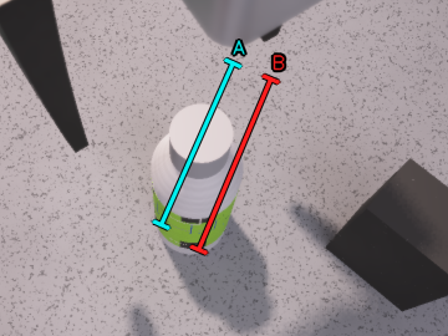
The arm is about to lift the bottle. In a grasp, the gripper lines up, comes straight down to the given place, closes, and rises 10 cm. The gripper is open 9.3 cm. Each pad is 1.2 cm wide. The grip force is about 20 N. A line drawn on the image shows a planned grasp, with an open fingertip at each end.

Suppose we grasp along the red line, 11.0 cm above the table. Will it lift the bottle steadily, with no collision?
No.
